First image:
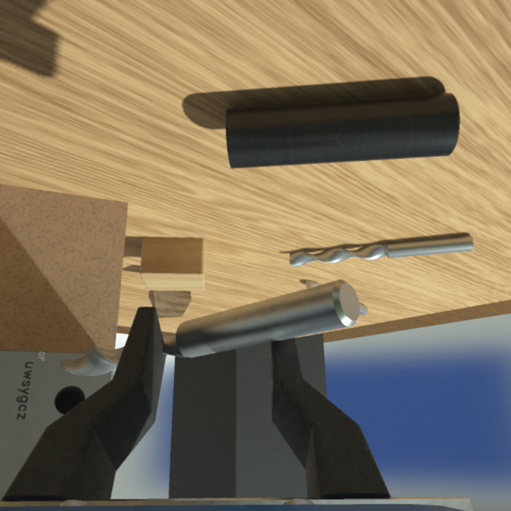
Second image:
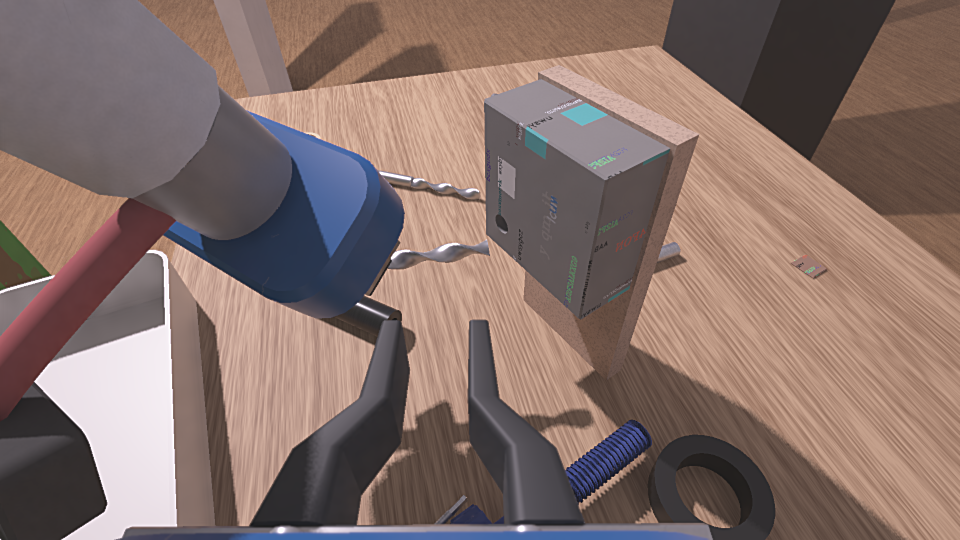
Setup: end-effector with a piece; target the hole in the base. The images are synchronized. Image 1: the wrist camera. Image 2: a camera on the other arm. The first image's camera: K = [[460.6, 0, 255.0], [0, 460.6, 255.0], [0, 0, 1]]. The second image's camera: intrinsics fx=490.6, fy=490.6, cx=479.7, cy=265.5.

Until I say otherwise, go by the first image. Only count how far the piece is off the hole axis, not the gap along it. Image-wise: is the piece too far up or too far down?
Too far up
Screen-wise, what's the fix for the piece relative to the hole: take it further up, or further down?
Take it further down on the screen.
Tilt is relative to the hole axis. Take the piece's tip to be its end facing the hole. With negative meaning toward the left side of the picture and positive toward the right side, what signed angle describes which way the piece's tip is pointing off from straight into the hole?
-27°
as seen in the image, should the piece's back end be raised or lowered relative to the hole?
it should be lowered.
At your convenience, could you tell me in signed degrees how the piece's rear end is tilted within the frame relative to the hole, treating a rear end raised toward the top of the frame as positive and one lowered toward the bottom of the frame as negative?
+2°
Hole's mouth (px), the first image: (69, 400)
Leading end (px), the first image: (72, 366)
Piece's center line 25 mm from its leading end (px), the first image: (112, 356)
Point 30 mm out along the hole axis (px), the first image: (70, 396)
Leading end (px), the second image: (488, 247)
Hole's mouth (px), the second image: (501, 223)
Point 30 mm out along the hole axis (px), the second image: (450, 248)
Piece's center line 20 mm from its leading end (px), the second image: (449, 253)
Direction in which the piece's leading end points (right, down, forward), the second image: [0.99, -0.14, 0.06]
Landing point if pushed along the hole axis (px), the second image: (501, 240)
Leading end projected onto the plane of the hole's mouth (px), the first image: (72, 368)
